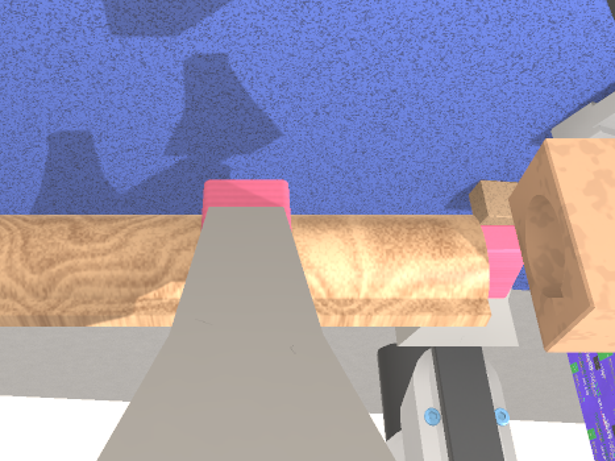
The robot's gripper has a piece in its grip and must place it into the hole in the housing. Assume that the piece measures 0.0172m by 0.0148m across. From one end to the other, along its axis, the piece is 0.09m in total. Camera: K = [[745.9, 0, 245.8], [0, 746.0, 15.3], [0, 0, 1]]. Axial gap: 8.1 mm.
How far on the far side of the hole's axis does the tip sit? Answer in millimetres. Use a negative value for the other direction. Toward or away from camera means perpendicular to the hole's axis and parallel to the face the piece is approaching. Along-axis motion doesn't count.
+9.0
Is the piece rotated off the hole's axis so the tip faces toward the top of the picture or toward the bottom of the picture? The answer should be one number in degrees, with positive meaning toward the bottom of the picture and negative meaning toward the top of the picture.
0
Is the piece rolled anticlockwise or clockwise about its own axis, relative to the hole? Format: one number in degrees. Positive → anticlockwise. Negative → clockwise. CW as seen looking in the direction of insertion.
+7
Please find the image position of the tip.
(474, 261)
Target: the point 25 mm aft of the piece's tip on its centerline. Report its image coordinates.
(321, 261)
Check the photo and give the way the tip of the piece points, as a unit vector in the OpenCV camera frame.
[1.00, 0.00, 0.00]
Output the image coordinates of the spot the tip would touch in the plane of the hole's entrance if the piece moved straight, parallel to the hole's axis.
(524, 261)
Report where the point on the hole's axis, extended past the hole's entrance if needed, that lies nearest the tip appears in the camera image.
(490, 245)
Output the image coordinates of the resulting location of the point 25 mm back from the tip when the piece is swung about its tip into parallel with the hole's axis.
(321, 261)
